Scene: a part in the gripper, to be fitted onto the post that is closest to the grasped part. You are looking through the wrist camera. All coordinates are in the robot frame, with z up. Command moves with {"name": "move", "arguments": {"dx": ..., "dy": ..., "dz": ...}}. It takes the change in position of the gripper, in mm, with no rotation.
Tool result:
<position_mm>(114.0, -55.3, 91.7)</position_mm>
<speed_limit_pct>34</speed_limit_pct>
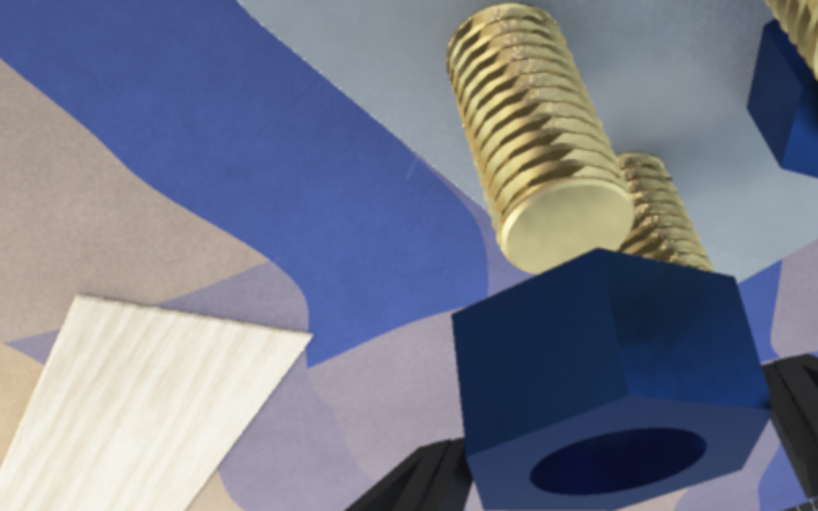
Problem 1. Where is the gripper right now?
(114.0, -55.3, 91.7)
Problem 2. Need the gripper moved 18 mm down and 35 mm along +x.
{"name": "move", "arguments": {"dx": 35.0, "dy": 0.0, "dz": -18.0}}
